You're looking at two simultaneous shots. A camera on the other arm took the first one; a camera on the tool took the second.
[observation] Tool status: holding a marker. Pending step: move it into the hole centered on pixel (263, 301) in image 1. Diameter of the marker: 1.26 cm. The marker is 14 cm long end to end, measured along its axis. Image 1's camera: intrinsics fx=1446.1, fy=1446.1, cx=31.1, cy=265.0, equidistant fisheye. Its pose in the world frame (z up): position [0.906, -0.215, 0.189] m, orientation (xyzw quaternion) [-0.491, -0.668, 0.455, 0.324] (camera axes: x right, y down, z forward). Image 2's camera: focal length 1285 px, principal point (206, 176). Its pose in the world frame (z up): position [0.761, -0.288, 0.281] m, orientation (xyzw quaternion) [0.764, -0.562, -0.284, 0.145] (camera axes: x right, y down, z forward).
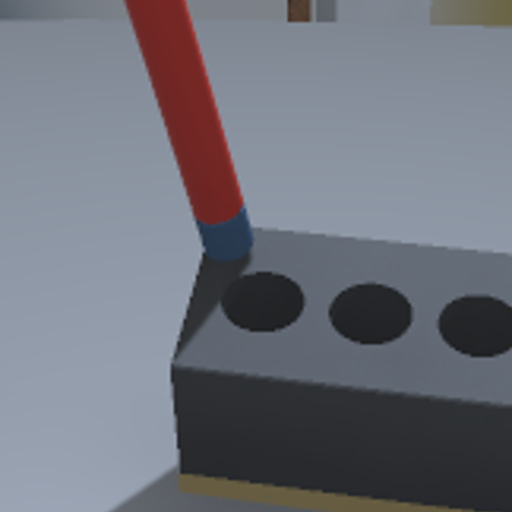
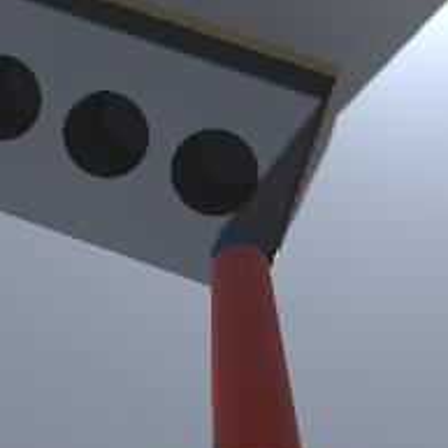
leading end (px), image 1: (229, 245)
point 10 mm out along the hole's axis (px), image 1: (262, 272)
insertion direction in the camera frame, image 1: [0.13, 0.71, 0.69]
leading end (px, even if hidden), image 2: (238, 256)
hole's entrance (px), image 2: (214, 172)
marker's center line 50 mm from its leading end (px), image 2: (245, 325)
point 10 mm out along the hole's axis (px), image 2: (207, 181)
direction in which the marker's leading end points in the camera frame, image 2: [0.00, -0.20, 0.98]
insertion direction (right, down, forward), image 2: [0.17, -0.19, 0.97]
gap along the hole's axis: 1.9 mm
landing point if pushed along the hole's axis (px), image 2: (239, 253)
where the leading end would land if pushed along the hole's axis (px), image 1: (229, 251)
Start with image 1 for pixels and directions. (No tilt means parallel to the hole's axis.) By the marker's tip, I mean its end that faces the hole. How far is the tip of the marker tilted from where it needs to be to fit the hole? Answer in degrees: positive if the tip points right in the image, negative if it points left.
+10°
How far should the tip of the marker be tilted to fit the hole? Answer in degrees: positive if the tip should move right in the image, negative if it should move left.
-10°
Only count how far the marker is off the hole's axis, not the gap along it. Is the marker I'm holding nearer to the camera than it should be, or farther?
It's farther than it should be.
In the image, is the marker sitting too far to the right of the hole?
No
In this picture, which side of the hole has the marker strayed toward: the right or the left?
It has strayed toward the left.
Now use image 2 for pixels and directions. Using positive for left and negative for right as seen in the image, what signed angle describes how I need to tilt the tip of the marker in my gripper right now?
-10°
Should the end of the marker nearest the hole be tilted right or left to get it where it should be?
right
